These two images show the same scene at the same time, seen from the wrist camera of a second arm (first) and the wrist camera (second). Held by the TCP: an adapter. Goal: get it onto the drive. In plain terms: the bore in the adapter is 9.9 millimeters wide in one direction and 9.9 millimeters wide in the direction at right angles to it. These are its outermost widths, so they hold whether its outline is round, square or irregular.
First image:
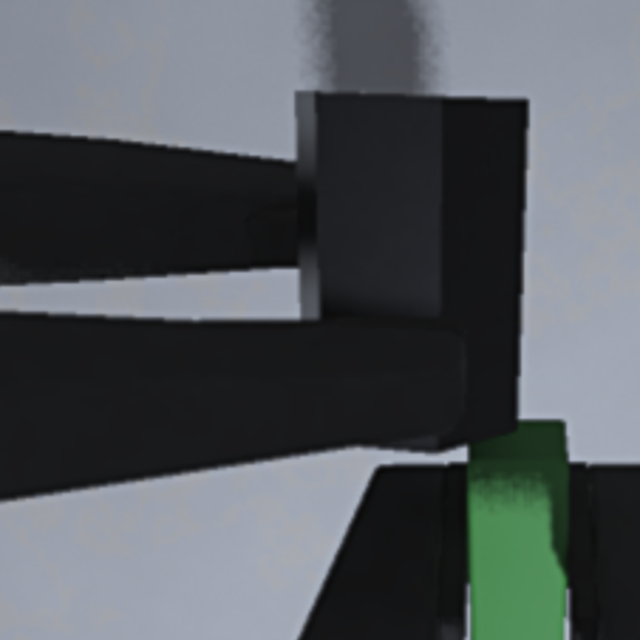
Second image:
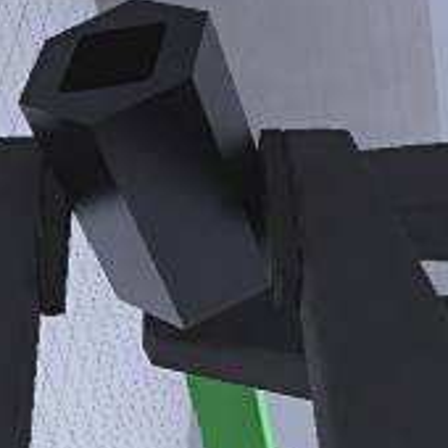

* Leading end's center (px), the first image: (408, 423)
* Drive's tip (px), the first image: (517, 439)
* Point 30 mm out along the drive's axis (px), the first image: (517, 117)
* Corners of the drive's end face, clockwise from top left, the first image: (470, 419), (565, 419), (569, 460), (466, 460)
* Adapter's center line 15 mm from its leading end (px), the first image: (409, 263)
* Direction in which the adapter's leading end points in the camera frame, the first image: [-0.03, 0.95, 0.30]
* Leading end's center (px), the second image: (200, 259)
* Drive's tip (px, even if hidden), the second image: (187, 213)
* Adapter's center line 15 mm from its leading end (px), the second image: (159, 164)
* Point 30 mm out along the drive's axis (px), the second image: (142, 12)
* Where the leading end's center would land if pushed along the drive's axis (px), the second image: (203, 273)
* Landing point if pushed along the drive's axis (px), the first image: (409, 446)
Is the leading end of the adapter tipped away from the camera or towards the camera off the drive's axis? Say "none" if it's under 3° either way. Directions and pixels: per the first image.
Towards
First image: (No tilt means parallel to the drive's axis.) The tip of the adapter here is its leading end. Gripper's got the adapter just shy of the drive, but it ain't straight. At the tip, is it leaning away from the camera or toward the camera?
Toward
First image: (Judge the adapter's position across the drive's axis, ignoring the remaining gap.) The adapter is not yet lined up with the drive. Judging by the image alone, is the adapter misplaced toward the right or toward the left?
Toward the left
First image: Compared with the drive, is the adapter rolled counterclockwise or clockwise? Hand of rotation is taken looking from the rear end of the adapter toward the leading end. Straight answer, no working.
Clockwise
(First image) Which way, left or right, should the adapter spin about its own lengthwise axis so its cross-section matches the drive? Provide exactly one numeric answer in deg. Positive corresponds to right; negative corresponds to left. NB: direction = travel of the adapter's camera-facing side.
11
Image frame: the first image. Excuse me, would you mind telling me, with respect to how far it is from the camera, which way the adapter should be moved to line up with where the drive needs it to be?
Farther from the camera
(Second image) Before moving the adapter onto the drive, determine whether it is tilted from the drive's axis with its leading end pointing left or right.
Right
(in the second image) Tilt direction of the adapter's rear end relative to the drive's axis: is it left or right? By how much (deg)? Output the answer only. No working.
8° left
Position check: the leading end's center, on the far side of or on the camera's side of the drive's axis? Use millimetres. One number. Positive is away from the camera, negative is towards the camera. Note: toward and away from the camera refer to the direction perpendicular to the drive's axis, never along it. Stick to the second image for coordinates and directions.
-10.4
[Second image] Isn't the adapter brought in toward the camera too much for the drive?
Yes
